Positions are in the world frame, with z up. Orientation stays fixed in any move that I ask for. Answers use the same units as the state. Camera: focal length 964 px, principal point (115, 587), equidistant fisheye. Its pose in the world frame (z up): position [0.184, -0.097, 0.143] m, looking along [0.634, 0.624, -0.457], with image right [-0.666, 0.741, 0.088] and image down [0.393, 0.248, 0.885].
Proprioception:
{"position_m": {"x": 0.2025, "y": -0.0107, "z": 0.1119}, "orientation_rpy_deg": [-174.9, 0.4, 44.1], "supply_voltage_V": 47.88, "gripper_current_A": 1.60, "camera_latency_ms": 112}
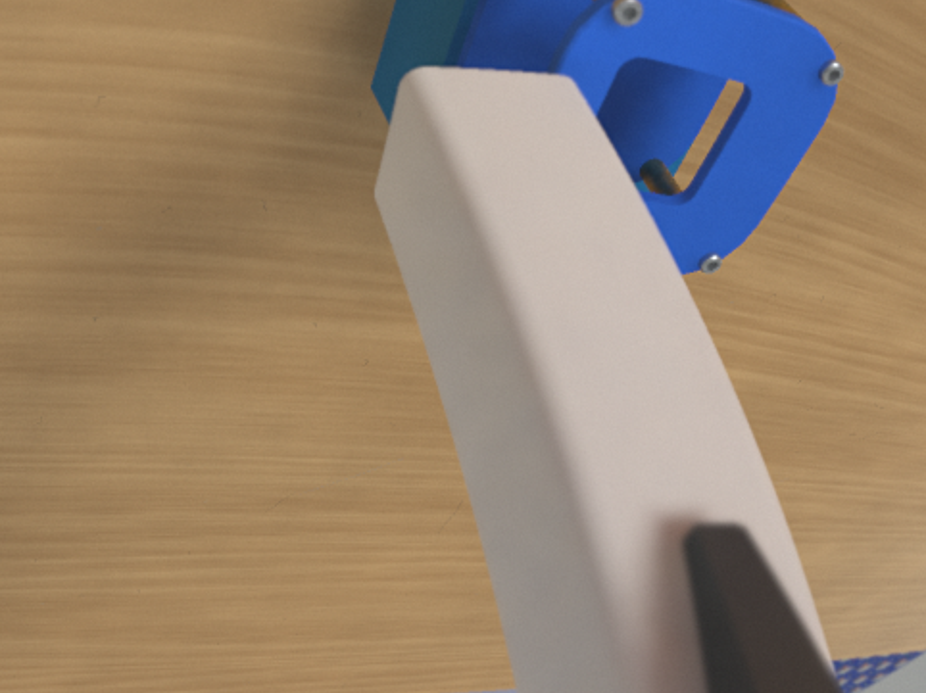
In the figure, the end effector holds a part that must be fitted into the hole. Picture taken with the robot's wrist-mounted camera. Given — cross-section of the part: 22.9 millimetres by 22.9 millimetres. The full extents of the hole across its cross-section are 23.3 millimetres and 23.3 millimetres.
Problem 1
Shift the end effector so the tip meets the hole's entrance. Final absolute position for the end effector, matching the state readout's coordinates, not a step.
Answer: {"x": 0.1816, "y": 0.0108, "z": 0.1091}
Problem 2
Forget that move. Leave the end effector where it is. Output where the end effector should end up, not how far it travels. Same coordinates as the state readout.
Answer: {"x": 0.2025, "y": -0.0107, "z": 0.1119}
